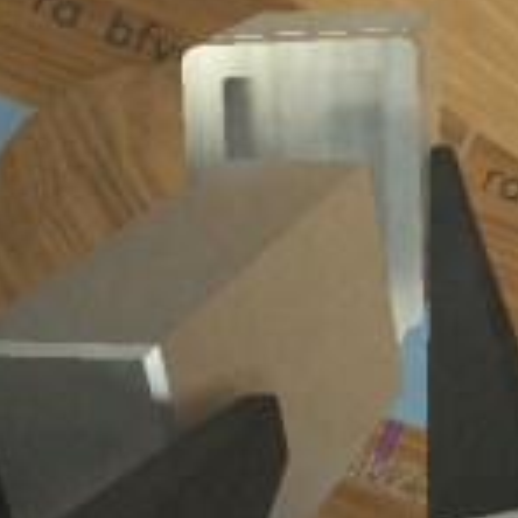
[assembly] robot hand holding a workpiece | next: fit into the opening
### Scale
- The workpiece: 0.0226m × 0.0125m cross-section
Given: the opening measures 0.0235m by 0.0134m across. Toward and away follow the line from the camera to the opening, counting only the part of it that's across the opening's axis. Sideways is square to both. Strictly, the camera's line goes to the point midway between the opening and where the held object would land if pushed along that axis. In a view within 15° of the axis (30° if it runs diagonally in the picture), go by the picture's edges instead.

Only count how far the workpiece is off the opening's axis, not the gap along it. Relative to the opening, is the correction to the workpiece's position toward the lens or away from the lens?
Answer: Toward the lens
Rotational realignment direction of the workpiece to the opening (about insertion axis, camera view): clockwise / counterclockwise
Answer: clockwise
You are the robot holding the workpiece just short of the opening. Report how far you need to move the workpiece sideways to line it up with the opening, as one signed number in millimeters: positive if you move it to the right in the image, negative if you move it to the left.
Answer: -4.5 mm
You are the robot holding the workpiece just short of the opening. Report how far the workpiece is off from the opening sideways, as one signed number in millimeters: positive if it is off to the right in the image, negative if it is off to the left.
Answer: +4.5 mm
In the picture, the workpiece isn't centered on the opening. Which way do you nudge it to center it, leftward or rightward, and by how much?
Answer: Leftward, 4.5 mm
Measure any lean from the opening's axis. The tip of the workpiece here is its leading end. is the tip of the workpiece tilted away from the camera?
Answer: no
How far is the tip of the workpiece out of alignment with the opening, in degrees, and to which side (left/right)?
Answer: 13 degrees, right
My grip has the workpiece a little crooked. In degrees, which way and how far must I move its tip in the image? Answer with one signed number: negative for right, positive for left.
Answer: 13°
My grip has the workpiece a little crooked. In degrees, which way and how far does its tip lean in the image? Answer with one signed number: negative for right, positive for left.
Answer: -13°
